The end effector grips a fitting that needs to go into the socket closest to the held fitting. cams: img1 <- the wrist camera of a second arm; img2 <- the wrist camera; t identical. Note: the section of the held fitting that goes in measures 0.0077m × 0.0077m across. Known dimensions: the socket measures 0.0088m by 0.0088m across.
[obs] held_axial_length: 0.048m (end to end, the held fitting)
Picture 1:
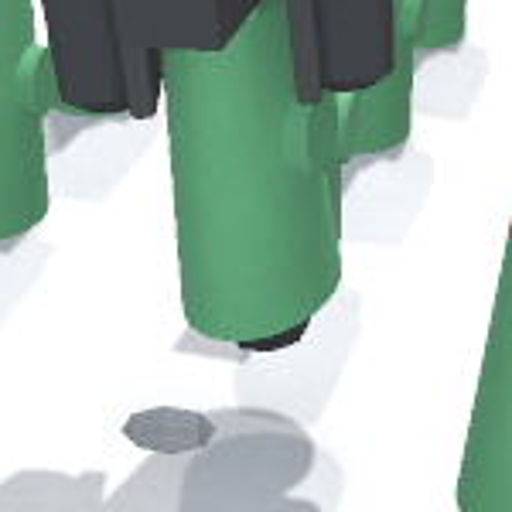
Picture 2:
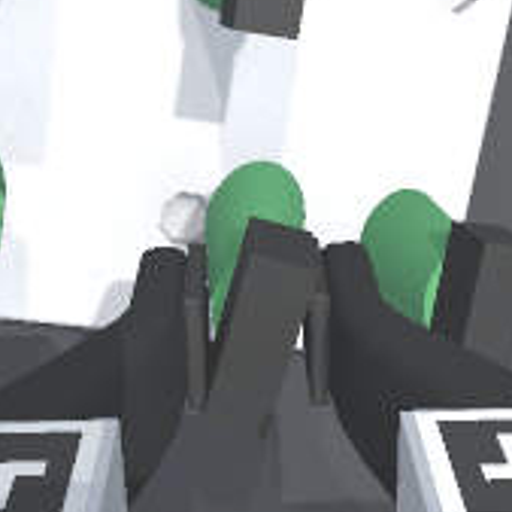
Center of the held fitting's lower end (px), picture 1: (268, 330)
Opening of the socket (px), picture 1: (168, 429)
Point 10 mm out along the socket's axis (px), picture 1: (171, 340)
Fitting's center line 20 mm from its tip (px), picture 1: (244, 147)
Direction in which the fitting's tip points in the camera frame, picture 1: [0.13, 0.78, 0.61]
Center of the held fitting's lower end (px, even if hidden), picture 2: (253, 212)
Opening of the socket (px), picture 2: (187, 219)
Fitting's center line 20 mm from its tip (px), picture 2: (255, 260)
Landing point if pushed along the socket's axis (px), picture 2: (243, 198)
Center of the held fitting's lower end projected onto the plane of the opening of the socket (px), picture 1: (263, 422)
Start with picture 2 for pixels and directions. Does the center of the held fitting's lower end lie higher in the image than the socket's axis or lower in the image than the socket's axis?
Higher
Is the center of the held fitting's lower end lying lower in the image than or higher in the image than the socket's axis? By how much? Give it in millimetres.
3.2 mm higher
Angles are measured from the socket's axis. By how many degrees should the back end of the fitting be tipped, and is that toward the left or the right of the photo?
8.8°, toward the right.
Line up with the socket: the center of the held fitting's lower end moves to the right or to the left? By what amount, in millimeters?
9.2 mm left
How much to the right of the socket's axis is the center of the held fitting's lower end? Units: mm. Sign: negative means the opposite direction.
+9.2
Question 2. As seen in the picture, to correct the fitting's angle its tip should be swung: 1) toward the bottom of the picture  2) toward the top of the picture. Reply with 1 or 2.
1
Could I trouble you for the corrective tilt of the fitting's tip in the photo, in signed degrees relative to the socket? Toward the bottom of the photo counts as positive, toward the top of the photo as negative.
+6.2°
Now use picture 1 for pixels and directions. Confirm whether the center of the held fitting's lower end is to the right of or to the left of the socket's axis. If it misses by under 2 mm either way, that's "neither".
Right
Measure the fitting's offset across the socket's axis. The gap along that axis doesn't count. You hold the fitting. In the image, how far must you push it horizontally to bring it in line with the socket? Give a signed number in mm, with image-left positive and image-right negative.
+9.5 mm
